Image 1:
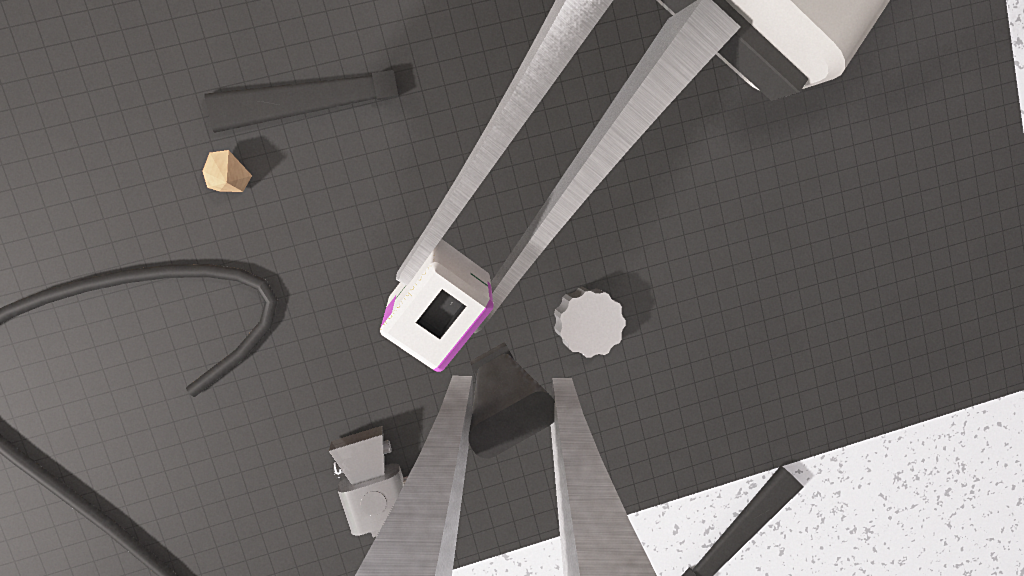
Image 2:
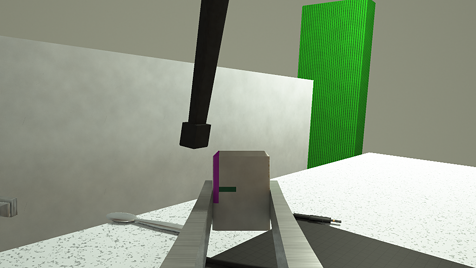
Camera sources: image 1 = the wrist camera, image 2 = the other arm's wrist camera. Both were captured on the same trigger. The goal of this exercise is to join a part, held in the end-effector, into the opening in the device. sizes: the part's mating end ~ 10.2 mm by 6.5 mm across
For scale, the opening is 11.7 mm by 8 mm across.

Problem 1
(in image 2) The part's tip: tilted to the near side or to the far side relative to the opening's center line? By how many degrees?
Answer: far side, 13 degrees
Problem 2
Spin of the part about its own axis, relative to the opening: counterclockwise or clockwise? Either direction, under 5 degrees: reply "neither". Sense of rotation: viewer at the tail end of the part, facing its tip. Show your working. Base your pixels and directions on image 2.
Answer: Across its tip, its midline runs from (187, 144) to (200, 148)
Matched to the opening, that would run from (185, 144) to (201, 147)
So it's rolled about 24° clockwise
=> clockwise
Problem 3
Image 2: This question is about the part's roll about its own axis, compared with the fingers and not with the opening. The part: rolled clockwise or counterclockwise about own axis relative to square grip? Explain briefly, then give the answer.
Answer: Across its tip, its midline runs from (187, 144) to (200, 148)
Square in the fingers, that would run from (190, 144) to (197, 148)
So it's rolled about 30° counterclockwise
=> counterclockwise
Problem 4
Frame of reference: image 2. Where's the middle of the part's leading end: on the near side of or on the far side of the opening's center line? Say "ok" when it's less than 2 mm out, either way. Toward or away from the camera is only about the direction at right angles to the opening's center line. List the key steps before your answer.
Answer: Image 2: tip at (193, 146), opening at (241, 151)
Image 1: tip at (493, 361), opening at (441, 314)
Let g be the gap along the axis, d the offset away from image 2's camera, and s the offset to the right in image 2
s ≈ -18.3 mm
In image 2 it looks 2.1 mm out along the axis: 1.0 g - 0.03 d = 2.1
In image 1 it looks 11.6 mm out along the axis: 0.34 g + 0.82 d - 0.46 s = 11.6
Solving: g = 2.2 mm, d = 3.0 mm
=> far side
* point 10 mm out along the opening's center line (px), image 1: (440, 328)
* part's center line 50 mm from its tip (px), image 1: (504, 396)
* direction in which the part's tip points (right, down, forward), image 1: [-0.08, -0.04, 1.00]
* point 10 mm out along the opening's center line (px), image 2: (241, 125)
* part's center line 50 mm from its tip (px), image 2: (213, 13)
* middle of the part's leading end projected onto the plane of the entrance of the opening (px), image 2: (193, 151)
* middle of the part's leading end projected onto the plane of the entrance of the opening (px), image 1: (493, 358)
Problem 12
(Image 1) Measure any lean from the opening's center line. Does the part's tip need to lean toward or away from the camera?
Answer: It needs to lean toward the camera.
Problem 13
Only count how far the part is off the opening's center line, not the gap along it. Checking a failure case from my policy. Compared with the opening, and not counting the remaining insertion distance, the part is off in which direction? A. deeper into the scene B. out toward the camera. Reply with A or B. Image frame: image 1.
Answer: A
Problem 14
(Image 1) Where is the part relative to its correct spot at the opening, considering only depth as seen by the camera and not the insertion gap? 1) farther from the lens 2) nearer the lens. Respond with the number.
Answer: 1
